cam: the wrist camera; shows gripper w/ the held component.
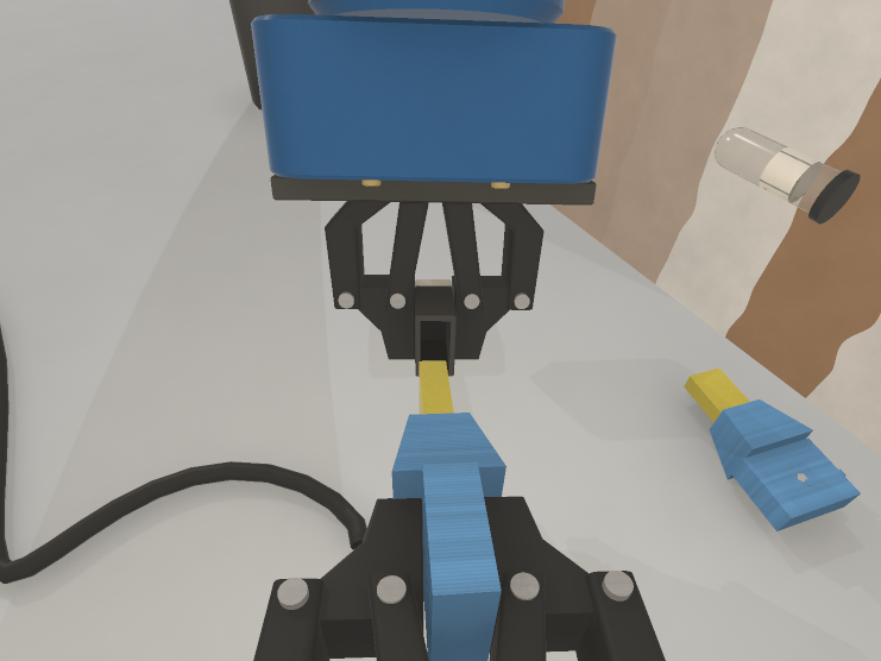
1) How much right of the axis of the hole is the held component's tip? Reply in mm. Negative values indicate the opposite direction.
-1.5
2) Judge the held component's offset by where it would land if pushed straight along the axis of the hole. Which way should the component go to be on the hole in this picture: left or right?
right
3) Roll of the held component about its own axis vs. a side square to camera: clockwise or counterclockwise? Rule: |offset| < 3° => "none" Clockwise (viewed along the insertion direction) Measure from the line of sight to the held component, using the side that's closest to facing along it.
clockwise
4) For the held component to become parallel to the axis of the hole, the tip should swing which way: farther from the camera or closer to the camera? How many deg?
5.9° farther
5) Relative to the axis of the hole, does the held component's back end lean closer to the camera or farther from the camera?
farther
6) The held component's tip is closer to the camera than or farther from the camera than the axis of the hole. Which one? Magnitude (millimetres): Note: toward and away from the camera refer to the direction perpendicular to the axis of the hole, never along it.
2.5 mm closer
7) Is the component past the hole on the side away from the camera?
No
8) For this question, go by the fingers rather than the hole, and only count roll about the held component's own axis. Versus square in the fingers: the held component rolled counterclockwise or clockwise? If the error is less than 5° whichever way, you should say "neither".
neither
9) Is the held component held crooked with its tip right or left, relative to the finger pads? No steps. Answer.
left
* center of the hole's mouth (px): x=435, y=347
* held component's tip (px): x=431, y=383
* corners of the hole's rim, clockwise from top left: x=420, y=321, x=451, y=321, x=449, y=372, x=420, y=372
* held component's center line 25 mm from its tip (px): x=439, y=453
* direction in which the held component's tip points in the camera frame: [-0.09, -0.65, 0.75]
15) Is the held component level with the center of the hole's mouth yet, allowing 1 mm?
no
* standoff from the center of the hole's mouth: 23.4 mm
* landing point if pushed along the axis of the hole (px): x=429, y=340
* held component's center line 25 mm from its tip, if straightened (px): x=434, y=445
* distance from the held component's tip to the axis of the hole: 2.9 mm
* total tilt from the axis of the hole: 6.3°
